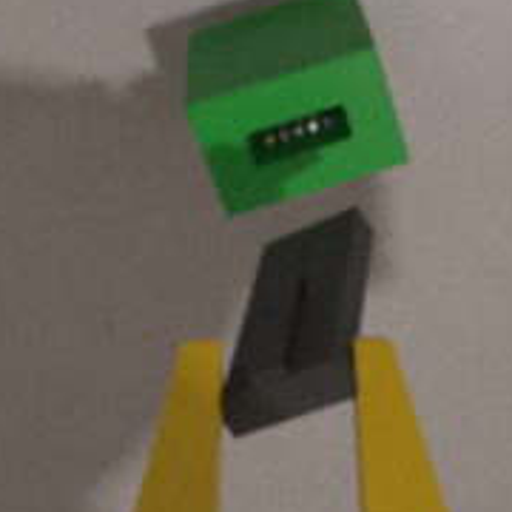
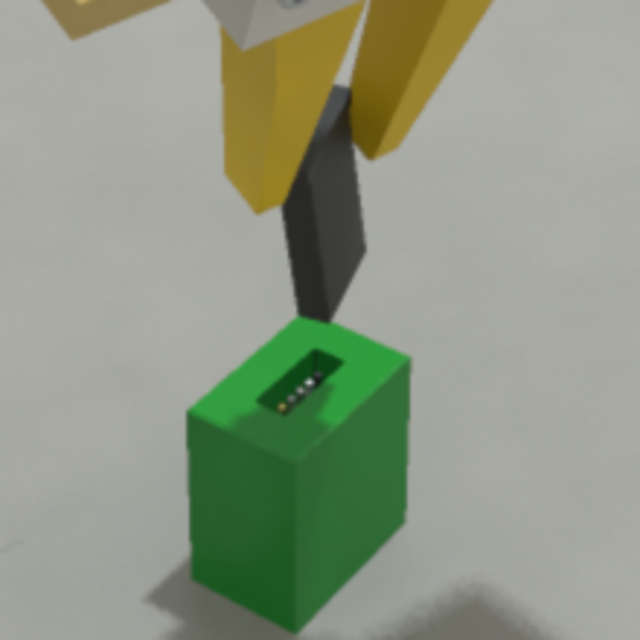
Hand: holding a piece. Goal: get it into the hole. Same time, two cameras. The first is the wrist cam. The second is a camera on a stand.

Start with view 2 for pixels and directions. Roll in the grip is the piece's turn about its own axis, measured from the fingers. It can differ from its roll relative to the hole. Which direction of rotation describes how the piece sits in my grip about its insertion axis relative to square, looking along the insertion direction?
Counterclockwise

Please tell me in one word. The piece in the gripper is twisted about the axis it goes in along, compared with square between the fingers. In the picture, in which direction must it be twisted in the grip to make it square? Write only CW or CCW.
CW

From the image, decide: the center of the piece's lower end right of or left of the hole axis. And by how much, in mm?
4.0 mm right

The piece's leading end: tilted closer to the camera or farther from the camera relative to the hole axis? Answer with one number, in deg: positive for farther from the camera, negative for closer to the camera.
11

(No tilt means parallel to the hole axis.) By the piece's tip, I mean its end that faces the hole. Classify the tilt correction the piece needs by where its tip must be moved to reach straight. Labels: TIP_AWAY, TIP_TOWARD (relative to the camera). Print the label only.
TIP_TOWARD

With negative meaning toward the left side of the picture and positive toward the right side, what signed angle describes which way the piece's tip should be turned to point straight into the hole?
-6°

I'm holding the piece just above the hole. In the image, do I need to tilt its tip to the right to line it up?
No

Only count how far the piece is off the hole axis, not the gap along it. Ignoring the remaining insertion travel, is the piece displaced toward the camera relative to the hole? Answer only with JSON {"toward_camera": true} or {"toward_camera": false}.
{"toward_camera": true}

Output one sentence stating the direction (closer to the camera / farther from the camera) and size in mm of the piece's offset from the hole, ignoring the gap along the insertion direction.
The piece is 3.3 mm closer to the camera.

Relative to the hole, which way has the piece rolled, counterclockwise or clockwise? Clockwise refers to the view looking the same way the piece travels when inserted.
counterclockwise

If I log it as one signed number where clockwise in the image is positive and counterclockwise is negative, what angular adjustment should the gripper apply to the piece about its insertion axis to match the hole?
13°
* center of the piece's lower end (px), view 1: (318, 238)
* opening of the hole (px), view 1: (299, 135)
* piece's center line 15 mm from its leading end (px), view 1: (301, 317)
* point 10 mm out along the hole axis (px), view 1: (304, 169)
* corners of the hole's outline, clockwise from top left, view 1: (243, 134), (343, 102), (354, 137), (256, 168)
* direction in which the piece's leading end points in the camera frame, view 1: [0.15, -0.52, 0.84]
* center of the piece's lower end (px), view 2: (332, 283)
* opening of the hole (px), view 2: (300, 381)
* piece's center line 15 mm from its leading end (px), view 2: (321, 200)
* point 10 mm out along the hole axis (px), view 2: (300, 320)
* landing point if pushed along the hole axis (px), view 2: (331, 398)
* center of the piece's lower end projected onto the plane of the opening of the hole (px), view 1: (308, 170)
